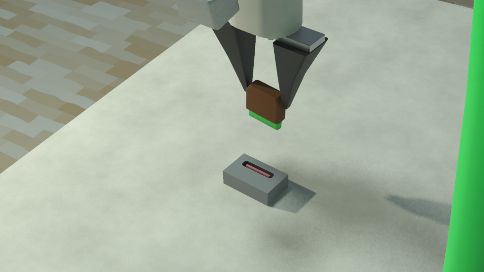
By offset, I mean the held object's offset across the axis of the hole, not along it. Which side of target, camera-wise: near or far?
Far.

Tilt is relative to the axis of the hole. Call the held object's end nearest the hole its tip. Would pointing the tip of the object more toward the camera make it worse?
No

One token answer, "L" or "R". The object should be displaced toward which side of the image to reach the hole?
L

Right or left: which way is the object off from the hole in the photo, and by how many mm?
Right, 6 mm

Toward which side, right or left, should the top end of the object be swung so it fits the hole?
left

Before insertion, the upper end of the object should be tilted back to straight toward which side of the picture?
Left
